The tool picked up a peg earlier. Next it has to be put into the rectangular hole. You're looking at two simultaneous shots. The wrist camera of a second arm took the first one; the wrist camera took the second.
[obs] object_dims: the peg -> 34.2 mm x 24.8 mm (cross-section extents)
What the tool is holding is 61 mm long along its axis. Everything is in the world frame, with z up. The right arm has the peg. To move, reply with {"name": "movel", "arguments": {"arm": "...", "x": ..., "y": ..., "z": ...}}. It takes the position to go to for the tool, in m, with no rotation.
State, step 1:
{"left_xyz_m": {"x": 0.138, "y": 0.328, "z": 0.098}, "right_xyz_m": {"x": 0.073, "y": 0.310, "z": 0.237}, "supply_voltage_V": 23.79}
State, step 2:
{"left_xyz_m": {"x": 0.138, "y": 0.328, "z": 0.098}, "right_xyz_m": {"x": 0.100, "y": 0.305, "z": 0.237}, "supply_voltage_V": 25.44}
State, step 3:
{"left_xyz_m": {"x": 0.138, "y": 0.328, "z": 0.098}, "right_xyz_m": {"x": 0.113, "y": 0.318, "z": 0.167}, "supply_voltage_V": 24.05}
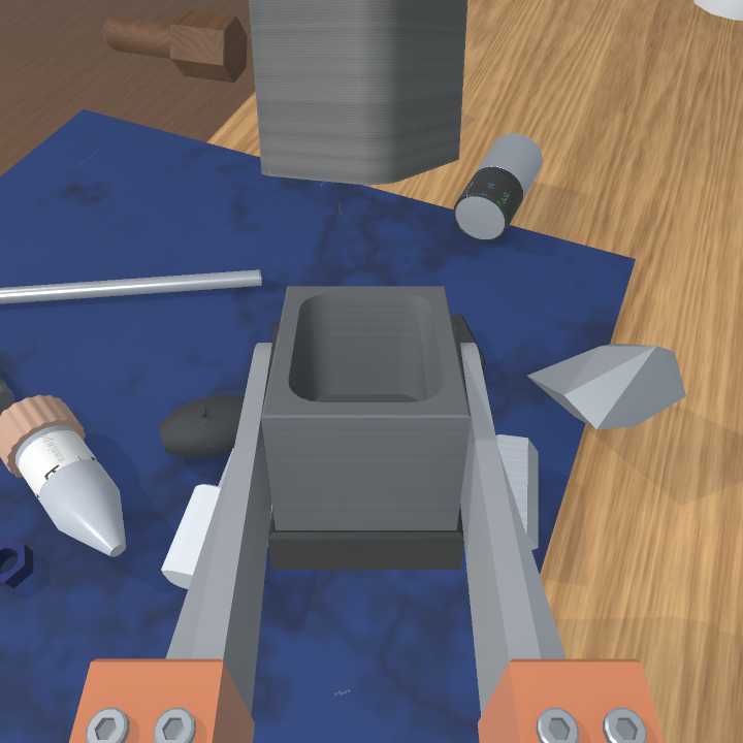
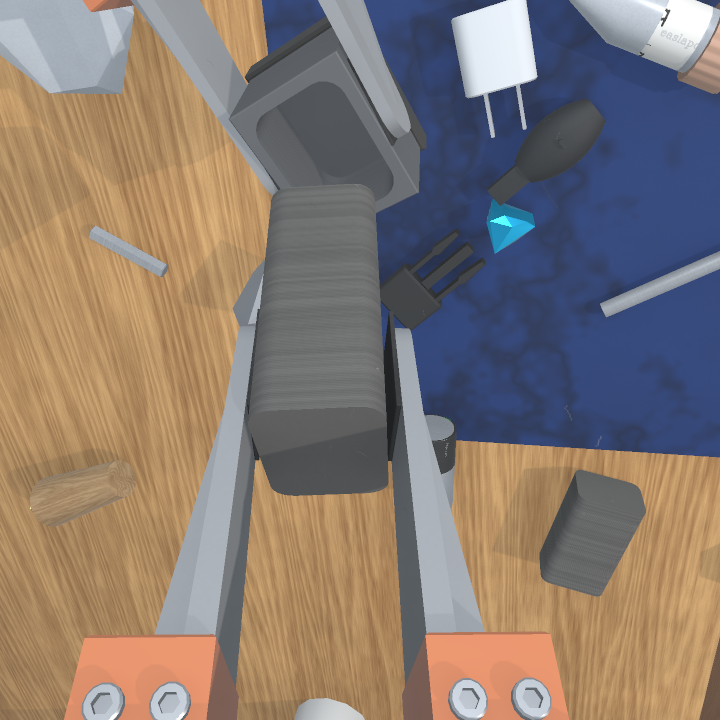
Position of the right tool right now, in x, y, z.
{"x": 0.113, "y": 0.318, "z": 0.167}

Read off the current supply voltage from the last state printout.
24.05 V

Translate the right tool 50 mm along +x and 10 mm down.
{"name": "movel", "arguments": {"arm": "right", "x": 0.163, "y": 0.318, "z": 0.157}}
